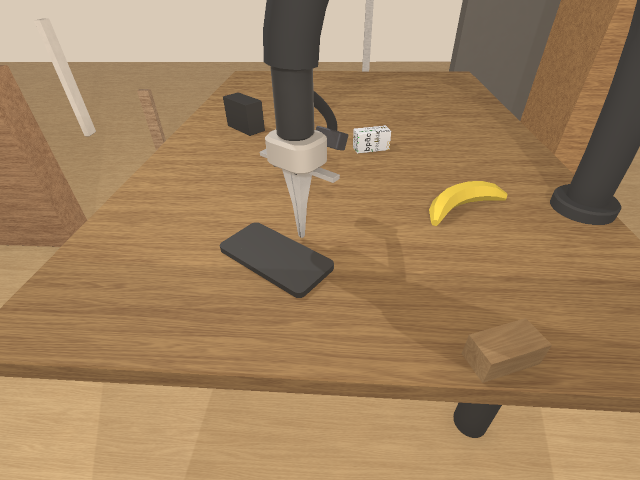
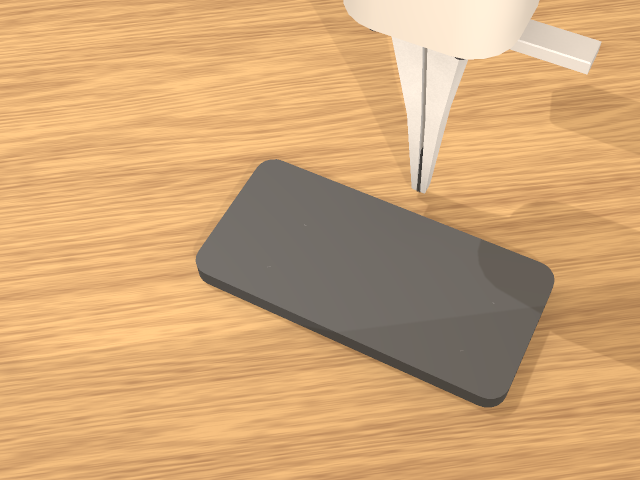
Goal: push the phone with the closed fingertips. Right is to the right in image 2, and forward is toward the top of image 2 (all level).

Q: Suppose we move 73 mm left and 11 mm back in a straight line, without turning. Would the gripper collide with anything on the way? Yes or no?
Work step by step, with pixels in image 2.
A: Path of the gripper's tip: (420, 187) to (269, 209)
Height above the table: 4 mm to 4 mm
After 27 mm, a finger hits the phone at (363, 193).
Answer: Yes
